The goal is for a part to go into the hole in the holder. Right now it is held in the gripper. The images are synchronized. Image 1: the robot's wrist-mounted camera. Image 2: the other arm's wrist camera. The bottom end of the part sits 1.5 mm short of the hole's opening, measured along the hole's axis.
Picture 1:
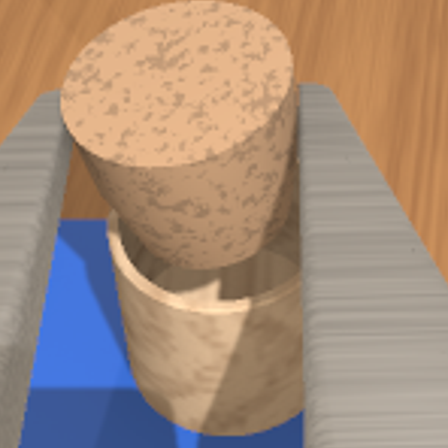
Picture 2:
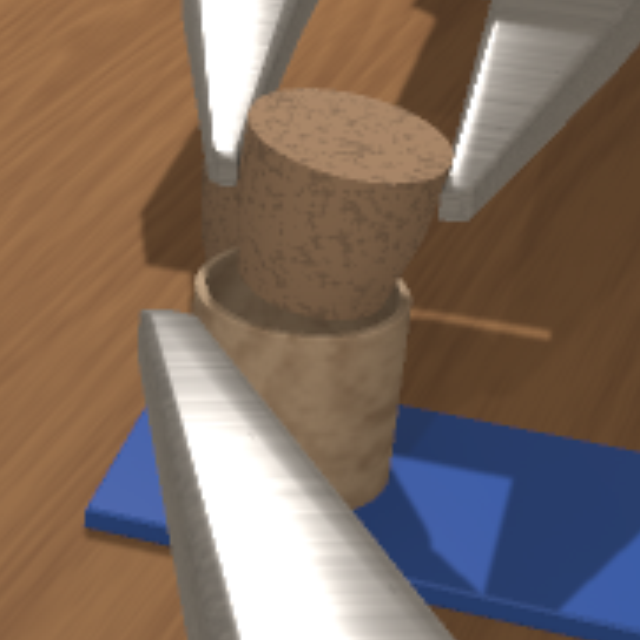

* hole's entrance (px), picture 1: (222, 216)
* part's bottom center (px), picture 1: (213, 205)
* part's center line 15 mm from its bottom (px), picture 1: (190, 128)
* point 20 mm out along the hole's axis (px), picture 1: (214, 112)
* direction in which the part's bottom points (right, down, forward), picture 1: [0.13, 0.73, 0.67]
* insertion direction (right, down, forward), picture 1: [0.00, 0.74, 0.68]
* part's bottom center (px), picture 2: (311, 281)
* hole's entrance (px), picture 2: (302, 287)
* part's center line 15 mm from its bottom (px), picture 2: (335, 190)
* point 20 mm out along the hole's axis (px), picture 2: (316, 162)
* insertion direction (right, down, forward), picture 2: [-0.01, 0.89, 0.45]
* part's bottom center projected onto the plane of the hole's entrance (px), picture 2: (310, 290)
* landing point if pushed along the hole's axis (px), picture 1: (213, 212)
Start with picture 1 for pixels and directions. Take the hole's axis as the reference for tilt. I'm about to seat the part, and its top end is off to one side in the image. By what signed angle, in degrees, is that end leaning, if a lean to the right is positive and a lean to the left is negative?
-7°
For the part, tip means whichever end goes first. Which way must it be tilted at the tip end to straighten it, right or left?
left
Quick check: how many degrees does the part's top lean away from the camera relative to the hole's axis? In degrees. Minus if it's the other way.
1
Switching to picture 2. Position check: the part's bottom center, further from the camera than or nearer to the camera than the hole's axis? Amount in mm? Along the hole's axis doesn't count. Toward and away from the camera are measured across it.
0.8 mm nearer
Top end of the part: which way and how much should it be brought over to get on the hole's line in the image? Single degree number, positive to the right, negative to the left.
-7°
